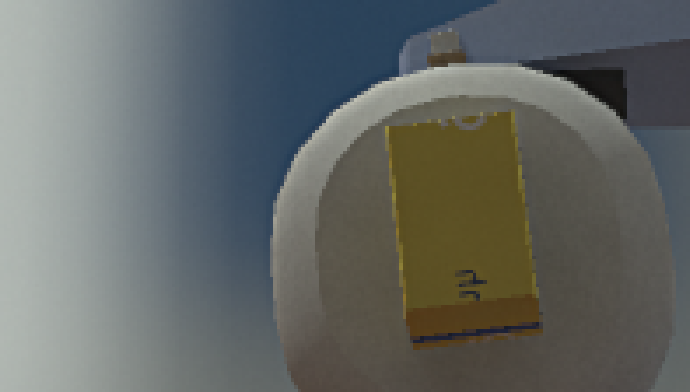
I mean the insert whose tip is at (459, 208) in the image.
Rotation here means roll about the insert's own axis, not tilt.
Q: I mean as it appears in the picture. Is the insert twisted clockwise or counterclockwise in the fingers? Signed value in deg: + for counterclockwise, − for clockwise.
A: 4.9
